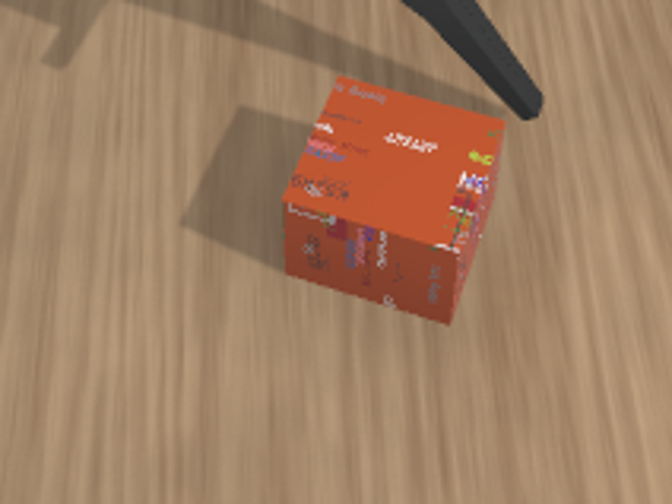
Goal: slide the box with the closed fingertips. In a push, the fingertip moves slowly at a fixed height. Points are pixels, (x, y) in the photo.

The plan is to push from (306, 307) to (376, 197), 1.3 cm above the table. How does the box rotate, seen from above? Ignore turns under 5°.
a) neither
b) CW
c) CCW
b
